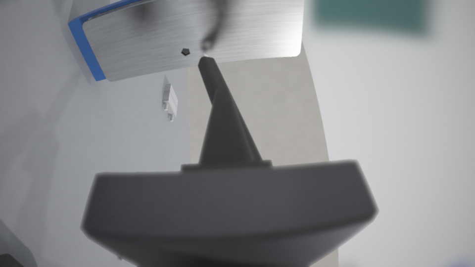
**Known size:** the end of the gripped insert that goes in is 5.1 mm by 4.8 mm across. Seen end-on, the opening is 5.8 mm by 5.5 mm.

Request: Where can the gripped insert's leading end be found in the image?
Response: [203, 56]
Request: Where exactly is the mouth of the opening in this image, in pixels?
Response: [185, 52]
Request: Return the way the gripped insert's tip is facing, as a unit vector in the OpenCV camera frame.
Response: [-0.32, -0.74, 0.60]
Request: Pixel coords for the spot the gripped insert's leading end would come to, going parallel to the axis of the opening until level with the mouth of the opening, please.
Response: [204, 53]
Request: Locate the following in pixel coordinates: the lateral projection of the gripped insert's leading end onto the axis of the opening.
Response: [184, 55]
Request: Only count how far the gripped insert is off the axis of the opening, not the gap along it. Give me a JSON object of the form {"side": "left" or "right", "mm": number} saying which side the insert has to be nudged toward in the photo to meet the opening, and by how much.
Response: {"side": "left", "mm": 11}
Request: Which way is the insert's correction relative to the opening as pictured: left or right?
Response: Left
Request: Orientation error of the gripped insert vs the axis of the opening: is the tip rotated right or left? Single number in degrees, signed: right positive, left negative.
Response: -14
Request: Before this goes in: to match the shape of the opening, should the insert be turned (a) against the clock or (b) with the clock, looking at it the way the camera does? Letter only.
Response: a
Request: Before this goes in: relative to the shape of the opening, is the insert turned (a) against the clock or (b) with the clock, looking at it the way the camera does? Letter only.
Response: b
